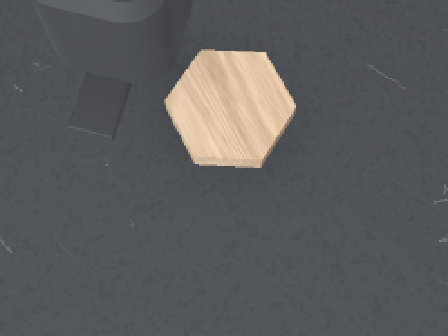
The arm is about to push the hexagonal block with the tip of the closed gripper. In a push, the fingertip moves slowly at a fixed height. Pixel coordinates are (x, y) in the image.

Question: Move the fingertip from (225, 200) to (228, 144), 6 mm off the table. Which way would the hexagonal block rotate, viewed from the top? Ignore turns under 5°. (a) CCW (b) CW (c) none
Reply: c
